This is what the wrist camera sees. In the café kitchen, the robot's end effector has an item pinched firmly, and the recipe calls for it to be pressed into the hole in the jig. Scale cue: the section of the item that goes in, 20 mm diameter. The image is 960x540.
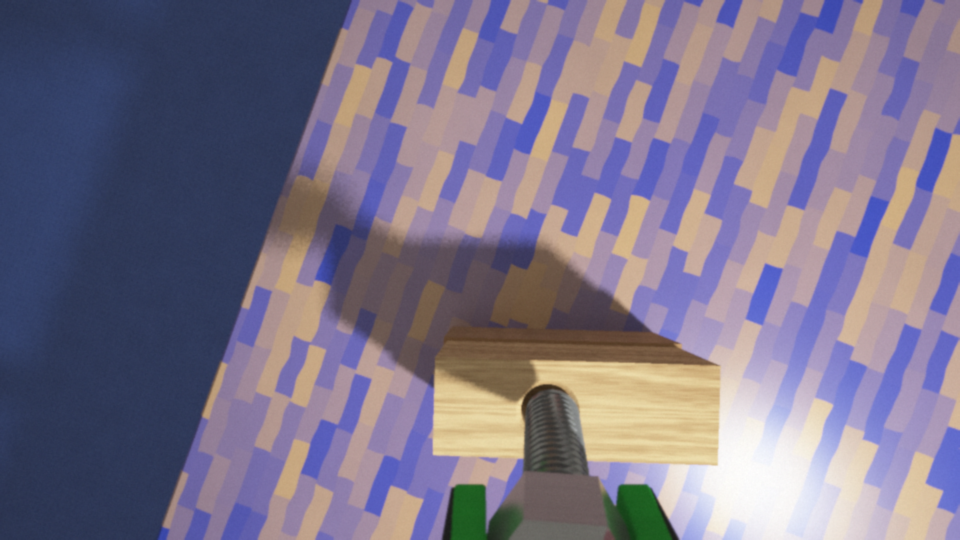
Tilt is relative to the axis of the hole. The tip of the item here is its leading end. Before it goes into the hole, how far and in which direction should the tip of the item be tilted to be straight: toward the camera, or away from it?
11.0° away from the camera
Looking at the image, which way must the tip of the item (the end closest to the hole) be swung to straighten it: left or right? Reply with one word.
left
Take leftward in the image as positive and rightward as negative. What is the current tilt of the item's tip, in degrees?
-8.2°
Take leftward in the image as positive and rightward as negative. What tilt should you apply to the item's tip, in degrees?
8.2°
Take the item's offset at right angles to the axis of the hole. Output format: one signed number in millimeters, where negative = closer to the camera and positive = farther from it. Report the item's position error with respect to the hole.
-4.1
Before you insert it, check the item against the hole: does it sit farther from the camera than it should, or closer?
Closer
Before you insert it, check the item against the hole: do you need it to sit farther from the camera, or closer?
Farther
